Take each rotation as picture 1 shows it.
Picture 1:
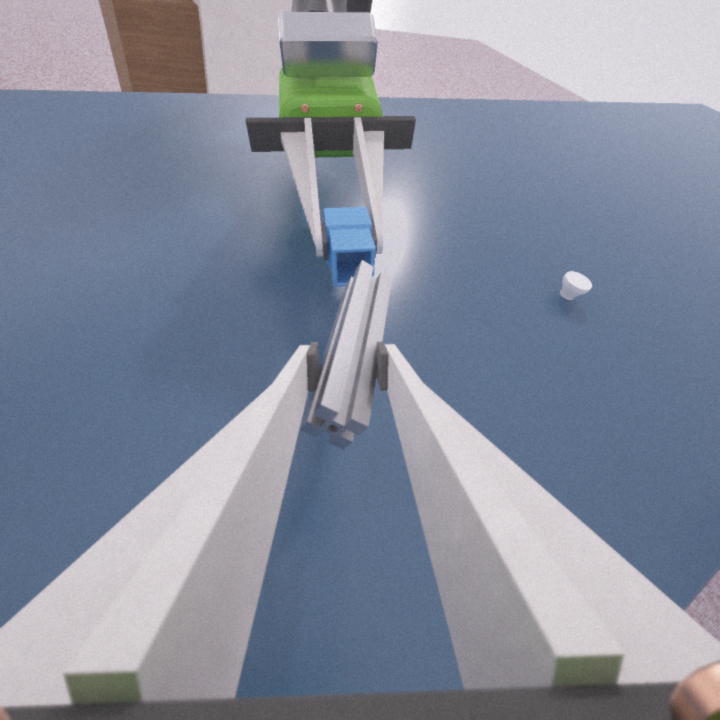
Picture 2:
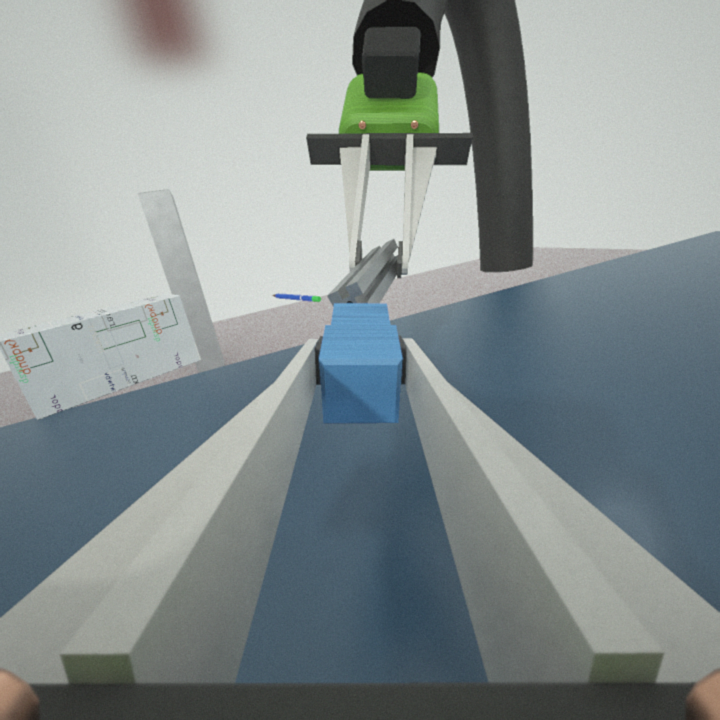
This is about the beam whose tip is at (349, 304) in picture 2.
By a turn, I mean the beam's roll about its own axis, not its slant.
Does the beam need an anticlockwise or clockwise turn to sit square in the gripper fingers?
anticlockwise
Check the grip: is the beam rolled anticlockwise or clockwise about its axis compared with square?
clockwise
